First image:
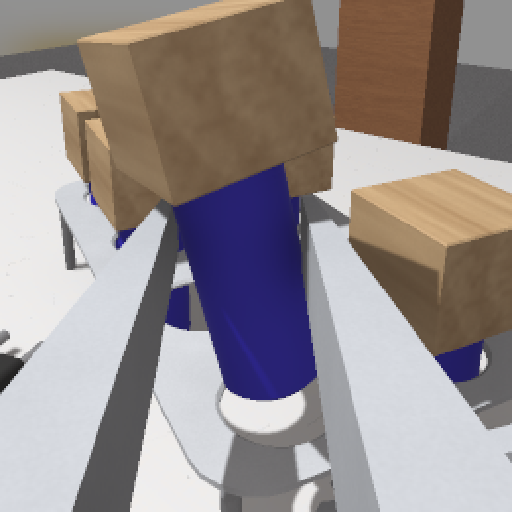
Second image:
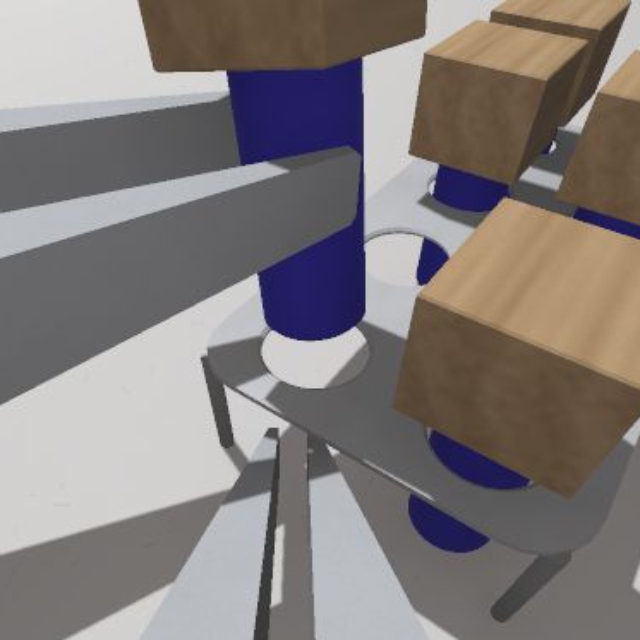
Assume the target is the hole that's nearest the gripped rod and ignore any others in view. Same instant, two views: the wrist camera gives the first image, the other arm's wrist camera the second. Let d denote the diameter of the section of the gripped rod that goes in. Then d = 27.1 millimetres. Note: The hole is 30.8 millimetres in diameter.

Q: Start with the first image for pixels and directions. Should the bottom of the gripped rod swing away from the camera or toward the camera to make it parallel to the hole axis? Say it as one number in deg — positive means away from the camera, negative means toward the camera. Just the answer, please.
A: 1
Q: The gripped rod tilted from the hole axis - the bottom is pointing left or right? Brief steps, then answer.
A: Bottom at [274, 369]
50 mm back along its center line: [229, 192]
If it were straight, that would be at [277, 189]
The difference has a component of 48.5 px left
At about 4.34 px/mm, that's 48.5 / 4.34 = 11.2 mm
Its upper end leans asin(11.2 / 50) = 13° that way, so its bottom points right
Answer: Right
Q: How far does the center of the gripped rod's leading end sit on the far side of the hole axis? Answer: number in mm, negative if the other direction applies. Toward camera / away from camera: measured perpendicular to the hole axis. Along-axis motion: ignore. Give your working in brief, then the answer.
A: The first image: bottom at [274, 369], hole at [278, 399]
The second image: bottom at [315, 318], hole at [315, 345]
Let g be the gap along the axis, d the offset away from the first image's camera, and s the offset to the right in the first image
s ≈ -1.1 mm
In the first image it looks 7.2 mm out along the axis: 0.76 g + 0.65 d = 7.2
In the second image it looks -0.3 mm across the axis (right is positive): 0.89 d + 0.46 s = -0.3
Solving: g = 9.3 mm, d = 0.2 mm
Answer: 0.2
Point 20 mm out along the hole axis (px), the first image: [279, 335]
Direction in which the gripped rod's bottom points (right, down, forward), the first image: [0.22, 0.92, 0.33]
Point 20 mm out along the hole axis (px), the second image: [316, 288]
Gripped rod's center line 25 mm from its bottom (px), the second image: [307, 226]
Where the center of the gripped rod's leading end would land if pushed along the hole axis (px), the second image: [314, 342]
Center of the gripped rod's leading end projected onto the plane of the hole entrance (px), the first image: [274, 398]
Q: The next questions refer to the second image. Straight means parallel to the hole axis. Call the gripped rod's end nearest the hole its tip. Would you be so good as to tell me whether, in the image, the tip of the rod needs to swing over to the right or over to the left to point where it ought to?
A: It needs to swing 5° over to the left.
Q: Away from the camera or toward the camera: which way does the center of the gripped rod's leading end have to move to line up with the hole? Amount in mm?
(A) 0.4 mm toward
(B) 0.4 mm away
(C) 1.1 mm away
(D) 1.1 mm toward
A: D
